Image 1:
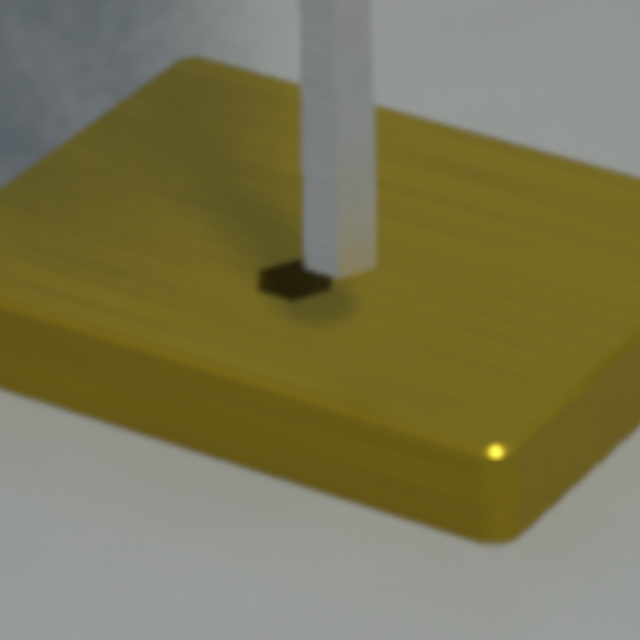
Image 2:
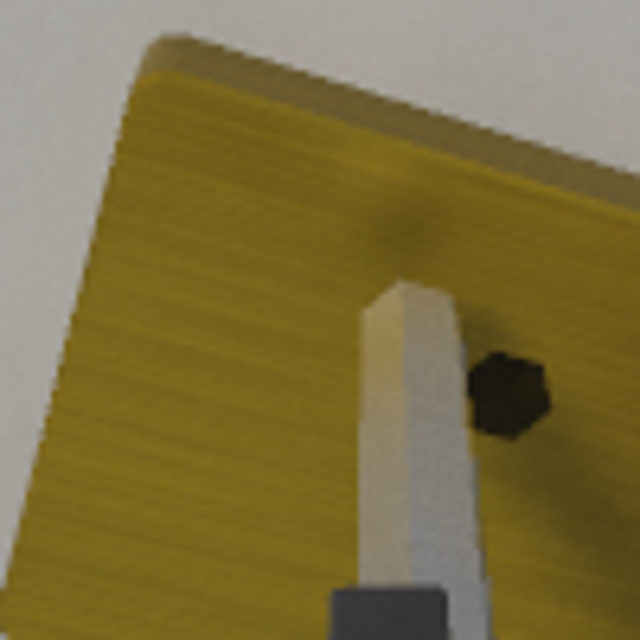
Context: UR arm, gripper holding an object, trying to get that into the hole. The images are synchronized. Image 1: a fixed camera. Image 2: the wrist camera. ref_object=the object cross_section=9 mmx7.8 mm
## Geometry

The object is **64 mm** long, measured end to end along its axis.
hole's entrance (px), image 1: (294, 280)
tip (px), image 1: (340, 261)
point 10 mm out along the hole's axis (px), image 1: (291, 204)
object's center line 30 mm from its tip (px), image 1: (336, 23)
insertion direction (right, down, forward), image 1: [0.04, 0.92, 0.39]
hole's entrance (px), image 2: (503, 396)
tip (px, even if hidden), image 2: (411, 324)
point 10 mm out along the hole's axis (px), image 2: (513, 447)
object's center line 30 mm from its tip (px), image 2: (421, 504)
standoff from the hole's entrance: 10 mm
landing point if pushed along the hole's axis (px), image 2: (407, 276)
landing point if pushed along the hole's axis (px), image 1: (344, 342)
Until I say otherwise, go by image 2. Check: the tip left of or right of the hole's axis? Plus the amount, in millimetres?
left, 7 mm
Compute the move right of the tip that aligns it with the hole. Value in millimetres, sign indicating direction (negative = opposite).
7
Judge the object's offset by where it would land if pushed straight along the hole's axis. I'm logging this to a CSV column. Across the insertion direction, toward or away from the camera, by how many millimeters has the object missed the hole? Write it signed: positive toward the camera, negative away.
14
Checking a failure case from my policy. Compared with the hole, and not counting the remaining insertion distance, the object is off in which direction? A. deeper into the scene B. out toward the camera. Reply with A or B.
B
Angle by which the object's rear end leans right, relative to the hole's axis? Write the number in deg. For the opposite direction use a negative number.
-1
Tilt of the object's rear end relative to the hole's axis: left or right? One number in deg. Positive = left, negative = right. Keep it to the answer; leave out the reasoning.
1
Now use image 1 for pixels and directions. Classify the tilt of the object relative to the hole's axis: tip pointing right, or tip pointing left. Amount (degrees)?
left, 1 deg
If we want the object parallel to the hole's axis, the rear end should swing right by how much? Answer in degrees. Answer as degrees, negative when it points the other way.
-1
